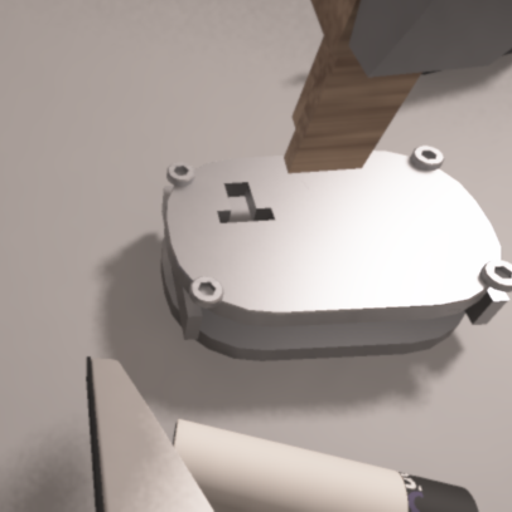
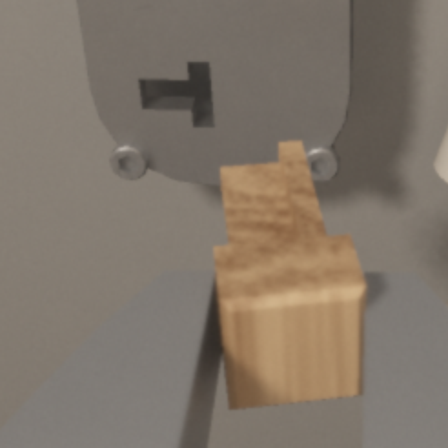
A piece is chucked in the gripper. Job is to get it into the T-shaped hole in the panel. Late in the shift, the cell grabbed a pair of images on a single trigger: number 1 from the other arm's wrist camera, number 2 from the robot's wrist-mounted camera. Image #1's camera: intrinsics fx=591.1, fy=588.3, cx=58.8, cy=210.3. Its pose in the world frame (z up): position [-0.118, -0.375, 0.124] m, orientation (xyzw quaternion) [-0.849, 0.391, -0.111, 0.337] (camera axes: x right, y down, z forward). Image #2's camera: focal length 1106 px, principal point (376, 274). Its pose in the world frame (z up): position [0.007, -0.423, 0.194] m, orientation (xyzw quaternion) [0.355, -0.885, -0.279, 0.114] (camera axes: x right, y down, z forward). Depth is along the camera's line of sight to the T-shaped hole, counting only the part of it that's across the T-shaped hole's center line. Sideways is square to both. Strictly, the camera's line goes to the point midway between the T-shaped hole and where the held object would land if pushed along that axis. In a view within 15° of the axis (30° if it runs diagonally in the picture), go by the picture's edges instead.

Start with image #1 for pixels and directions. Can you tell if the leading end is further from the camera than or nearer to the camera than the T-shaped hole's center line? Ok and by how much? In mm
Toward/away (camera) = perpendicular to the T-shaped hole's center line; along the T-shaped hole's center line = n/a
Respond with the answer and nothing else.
14.8 mm nearer
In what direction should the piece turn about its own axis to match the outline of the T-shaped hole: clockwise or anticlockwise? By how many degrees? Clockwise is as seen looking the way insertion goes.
0°
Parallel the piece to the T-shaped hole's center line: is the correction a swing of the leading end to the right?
yes
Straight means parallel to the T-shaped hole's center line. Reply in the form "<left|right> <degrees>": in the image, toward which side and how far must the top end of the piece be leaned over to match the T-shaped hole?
left 4
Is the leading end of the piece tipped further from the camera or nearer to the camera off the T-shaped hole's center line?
further
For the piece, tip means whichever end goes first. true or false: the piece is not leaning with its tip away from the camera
false
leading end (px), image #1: (315, 142)
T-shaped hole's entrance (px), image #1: (241, 201)
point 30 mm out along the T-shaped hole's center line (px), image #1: (265, 98)
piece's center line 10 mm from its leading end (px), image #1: (334, 102)
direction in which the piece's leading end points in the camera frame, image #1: [0.08, 0.51, 0.85]
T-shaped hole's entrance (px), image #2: (176, 94)
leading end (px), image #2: (262, 179)
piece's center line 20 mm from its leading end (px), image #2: (277, 256)
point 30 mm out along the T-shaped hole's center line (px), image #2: (147, 183)
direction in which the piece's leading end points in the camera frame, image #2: [-0.18, -0.57, 0.80]
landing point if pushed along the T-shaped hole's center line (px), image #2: (278, 78)
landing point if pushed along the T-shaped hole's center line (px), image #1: (275, 262)
